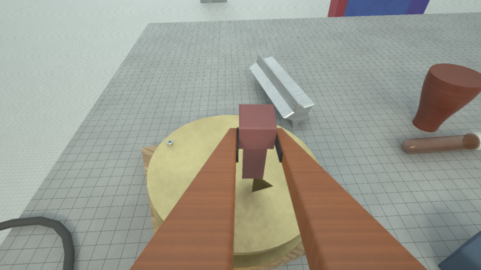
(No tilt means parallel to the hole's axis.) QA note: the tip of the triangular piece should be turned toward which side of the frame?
Left
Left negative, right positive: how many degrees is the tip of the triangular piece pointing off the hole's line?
3°
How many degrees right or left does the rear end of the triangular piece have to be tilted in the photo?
3° right.
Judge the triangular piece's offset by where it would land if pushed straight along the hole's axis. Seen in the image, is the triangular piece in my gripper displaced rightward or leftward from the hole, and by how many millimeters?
Leftward, 7.5 mm
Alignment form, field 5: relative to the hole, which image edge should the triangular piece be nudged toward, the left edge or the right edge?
Right edge
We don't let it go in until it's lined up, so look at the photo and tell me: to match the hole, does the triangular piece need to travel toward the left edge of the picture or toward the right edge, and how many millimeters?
Toward the right edge, 7.5 mm
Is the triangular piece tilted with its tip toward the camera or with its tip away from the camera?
It's tilted 8° with its tip away from the camera.
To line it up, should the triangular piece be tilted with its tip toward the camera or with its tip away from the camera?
Tilt it 8° with its tip toward the camera.
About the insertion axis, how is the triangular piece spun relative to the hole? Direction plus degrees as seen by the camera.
CW 22°
